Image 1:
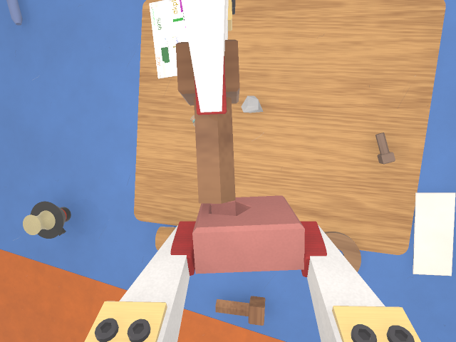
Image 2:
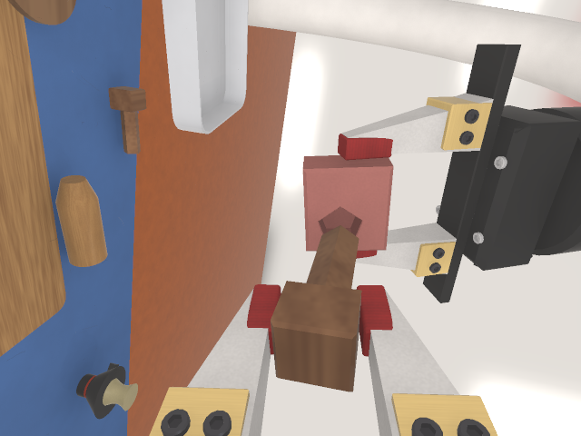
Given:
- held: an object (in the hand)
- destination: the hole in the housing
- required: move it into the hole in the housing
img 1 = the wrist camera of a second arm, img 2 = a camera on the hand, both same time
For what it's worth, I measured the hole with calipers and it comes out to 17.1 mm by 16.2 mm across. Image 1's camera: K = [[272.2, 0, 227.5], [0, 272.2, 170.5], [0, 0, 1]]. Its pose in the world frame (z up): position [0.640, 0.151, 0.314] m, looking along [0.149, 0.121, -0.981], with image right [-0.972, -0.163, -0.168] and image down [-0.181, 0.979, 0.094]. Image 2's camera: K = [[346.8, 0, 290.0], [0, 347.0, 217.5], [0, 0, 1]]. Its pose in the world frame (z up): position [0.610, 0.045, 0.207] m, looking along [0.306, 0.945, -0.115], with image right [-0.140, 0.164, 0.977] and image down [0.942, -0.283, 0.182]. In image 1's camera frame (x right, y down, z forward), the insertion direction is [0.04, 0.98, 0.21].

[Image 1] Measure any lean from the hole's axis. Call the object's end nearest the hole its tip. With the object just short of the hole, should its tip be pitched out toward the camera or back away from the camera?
Back away from the camera
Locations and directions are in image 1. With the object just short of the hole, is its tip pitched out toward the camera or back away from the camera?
Out toward the camera
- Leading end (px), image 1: [215, 201]
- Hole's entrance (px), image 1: [228, 207]
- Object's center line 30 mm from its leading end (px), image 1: [212, 123]
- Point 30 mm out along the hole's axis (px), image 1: [225, 130]
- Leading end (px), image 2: [340, 241]
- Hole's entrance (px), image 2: [340, 227]
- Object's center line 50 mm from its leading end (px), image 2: [317, 338]
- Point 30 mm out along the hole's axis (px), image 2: [345, 274]
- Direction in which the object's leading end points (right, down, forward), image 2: [0.25, -0.47, 0.85]
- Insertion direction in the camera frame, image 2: [0.06, -0.48, 0.88]
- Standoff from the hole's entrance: 3 mm
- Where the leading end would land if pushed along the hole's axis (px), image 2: [339, 238]
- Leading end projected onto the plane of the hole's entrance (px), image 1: [216, 208]
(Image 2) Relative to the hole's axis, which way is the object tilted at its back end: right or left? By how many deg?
Left, 11°
